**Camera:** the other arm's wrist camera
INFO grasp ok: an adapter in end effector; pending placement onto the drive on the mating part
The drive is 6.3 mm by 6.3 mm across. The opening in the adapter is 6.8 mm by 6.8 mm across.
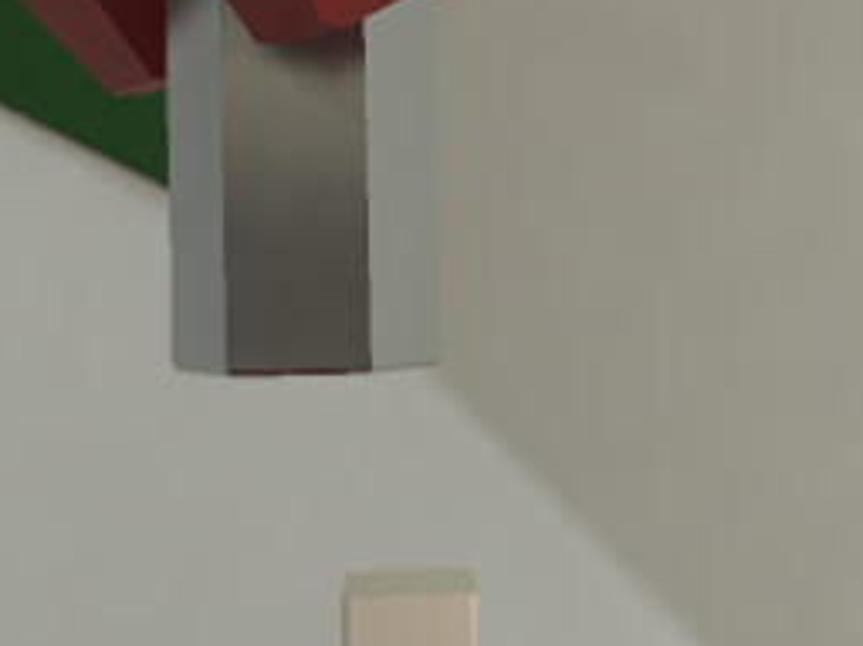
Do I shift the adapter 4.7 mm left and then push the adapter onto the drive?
Not yet. That move goes the wrong way. Shift the adapter 4.7 mm right. Then guide it straight on.
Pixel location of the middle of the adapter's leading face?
(306, 369)
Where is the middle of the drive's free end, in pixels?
(409, 582)
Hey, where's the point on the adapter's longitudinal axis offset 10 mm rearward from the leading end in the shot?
(302, 164)
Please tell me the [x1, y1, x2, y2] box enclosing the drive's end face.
[340, 567, 478, 597]
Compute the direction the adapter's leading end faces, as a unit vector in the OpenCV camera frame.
[0.02, 1.00, -0.05]
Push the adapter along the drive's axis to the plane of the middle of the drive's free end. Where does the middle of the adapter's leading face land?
(311, 584)
